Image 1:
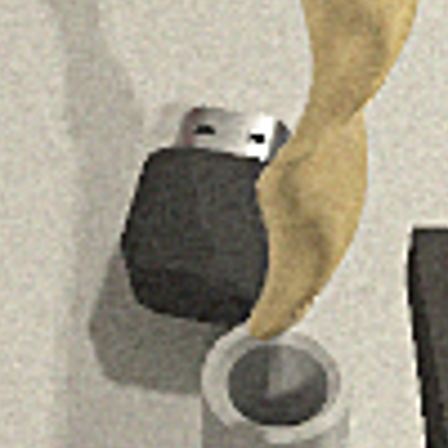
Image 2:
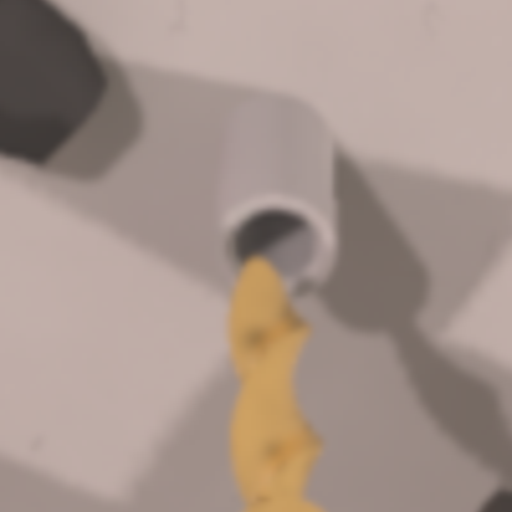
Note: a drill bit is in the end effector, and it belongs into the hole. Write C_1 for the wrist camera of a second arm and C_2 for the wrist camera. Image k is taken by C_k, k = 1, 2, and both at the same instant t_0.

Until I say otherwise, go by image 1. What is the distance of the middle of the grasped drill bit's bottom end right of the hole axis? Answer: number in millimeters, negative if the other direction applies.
0

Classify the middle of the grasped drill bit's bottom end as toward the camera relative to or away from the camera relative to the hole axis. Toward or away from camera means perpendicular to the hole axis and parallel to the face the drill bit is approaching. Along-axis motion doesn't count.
Away

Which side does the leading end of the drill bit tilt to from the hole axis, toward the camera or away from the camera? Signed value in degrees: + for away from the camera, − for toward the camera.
-2

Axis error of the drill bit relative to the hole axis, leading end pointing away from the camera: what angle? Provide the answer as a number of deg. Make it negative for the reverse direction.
-2

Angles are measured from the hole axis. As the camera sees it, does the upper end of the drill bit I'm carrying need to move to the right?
No

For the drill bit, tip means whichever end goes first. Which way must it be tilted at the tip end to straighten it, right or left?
right
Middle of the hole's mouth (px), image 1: (278, 379)
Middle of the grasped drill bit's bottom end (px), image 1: (282, 307)
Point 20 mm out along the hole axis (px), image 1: (287, 253)
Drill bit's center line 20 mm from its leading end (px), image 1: (316, 166)
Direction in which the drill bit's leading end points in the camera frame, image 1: [-0.12, 0.66, 0.74]
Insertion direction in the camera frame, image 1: [-0.01, 0.65, 0.76]
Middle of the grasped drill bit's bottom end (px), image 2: (267, 292)
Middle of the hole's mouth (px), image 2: (275, 250)
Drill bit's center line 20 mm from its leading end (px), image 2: (273, 375)
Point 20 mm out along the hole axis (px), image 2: (274, 342)
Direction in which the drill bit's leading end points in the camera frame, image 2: [-0.07, -0.64, 0.77]
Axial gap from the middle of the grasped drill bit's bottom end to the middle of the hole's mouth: 10 mm
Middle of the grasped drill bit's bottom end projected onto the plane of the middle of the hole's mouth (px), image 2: (268, 246)
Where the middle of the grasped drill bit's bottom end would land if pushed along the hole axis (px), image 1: (278, 371)

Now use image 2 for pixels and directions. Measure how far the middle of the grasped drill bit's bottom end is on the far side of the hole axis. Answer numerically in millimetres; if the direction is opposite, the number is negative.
-1

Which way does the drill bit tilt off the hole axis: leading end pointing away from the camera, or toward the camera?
Away

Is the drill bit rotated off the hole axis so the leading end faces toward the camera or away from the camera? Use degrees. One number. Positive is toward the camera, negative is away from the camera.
-6
